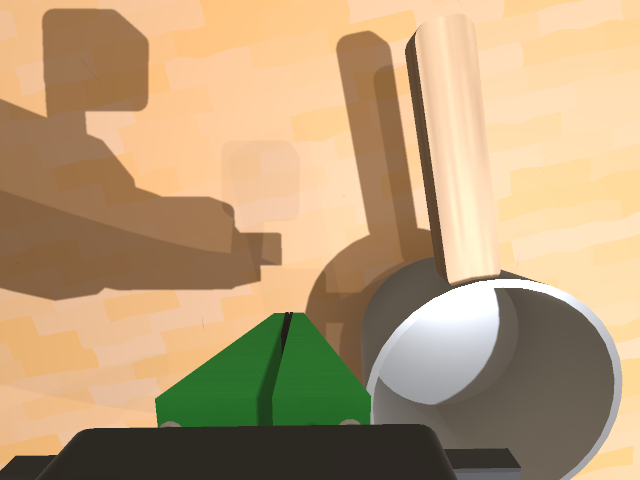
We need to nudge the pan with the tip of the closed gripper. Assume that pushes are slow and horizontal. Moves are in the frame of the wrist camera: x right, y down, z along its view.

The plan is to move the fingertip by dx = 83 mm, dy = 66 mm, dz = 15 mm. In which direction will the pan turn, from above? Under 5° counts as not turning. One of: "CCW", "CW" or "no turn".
CCW
